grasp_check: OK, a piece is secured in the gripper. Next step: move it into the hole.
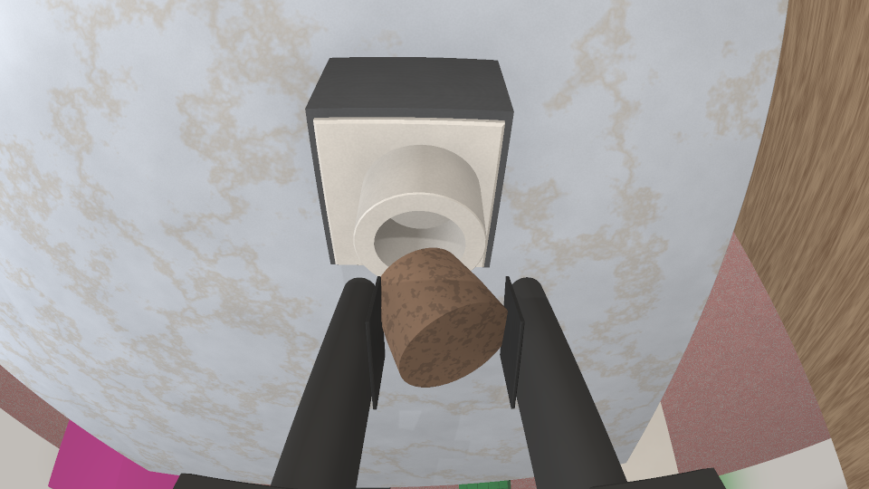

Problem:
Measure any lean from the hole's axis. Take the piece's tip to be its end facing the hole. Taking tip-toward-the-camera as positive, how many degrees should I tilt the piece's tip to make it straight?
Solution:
4 degrees
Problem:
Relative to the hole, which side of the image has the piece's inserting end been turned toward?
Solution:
Left
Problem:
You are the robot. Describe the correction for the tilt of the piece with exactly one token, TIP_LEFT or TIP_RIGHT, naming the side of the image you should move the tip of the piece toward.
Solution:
TIP_RIGHT
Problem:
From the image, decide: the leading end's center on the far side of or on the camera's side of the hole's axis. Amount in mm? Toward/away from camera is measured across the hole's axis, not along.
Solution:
Camera's side, 7 mm
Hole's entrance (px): [419, 245]
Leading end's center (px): [418, 284]
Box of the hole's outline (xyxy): [374, 211, 465, 275]
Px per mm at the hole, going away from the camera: 2.3
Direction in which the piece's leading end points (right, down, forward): [-0.42, -0.60, 0.68]
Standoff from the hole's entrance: 22 mm
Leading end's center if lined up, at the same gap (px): [418, 301]
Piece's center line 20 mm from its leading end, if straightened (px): [416, 347]
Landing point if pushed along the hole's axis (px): [419, 228]
